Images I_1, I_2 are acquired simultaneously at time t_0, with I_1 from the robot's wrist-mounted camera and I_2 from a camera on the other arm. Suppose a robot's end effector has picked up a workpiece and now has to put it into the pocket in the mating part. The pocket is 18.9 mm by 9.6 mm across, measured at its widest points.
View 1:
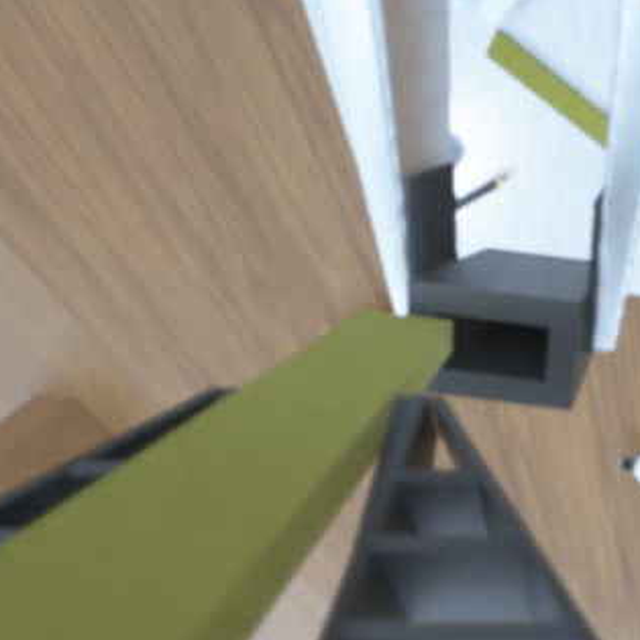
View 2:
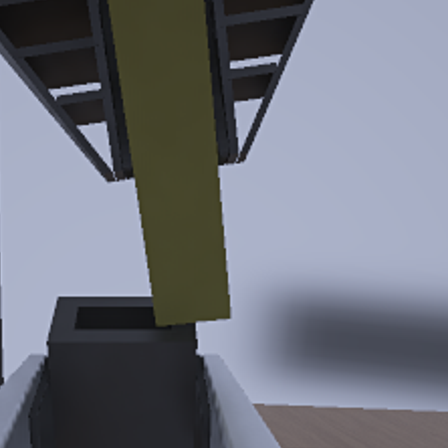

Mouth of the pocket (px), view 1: (491, 347)
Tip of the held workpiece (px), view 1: (406, 330)
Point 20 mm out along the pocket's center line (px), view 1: (449, 389)
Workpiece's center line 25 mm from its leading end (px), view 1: (349, 384)
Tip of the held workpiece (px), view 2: (193, 316)
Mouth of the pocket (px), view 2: (123, 318)
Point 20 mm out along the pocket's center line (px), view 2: (121, 221)
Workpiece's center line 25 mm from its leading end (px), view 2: (179, 192)
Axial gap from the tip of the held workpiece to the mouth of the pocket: 1.1 mm
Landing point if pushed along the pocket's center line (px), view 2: (193, 321)
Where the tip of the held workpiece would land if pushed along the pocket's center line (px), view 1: (409, 329)
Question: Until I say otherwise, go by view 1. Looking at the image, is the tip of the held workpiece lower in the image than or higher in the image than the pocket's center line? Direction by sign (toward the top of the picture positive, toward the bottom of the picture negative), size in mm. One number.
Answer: 2.9
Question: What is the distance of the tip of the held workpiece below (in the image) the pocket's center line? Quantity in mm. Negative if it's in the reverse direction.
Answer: -2.9
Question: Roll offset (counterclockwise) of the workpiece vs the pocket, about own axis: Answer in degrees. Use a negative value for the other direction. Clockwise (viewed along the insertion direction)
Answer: -2
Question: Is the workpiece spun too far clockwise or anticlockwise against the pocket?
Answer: clockwise
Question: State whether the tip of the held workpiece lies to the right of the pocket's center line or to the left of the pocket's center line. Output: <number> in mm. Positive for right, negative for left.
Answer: -13.5
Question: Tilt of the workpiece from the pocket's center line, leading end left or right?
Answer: Left
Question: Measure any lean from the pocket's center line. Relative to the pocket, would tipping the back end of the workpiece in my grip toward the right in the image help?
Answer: No
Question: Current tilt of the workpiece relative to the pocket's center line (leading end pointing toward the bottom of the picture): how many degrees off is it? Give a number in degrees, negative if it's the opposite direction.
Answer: -1
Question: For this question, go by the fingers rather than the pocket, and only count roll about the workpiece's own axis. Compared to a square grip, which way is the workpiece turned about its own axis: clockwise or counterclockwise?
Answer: Clockwise
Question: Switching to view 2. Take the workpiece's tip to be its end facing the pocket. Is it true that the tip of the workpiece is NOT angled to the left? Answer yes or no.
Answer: yes
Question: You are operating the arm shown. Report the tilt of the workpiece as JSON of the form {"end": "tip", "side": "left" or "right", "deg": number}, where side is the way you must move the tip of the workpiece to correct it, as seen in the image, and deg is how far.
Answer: {"end": "tip", "side": "left", "deg": 8}
